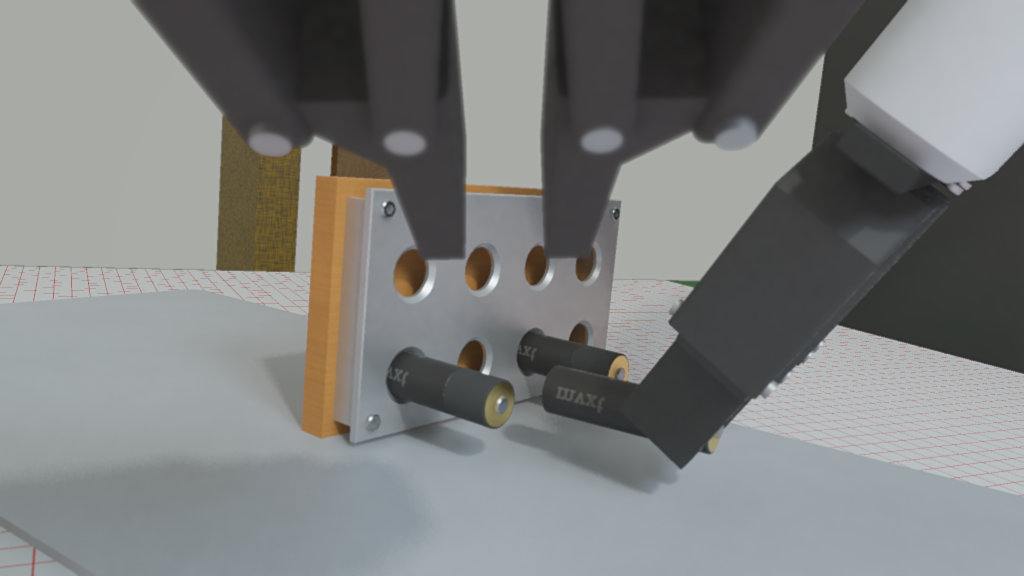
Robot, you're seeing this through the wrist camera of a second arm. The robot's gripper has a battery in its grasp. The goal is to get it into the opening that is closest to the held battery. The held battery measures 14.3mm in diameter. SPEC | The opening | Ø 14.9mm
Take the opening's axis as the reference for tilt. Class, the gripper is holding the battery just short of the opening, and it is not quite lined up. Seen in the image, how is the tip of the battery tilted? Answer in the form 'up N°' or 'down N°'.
down 2°

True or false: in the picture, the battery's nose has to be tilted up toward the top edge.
True

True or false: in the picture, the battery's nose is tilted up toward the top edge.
False

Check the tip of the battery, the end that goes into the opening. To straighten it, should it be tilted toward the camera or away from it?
Away from it

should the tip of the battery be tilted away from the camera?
yes

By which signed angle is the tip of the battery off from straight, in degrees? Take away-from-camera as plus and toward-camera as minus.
-8°

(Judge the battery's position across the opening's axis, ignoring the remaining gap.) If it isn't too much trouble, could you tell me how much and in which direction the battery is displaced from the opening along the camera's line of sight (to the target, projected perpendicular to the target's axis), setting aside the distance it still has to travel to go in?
10.1 mm toward the camera

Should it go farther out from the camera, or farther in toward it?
Farther out from the camera, 10.1 mm.
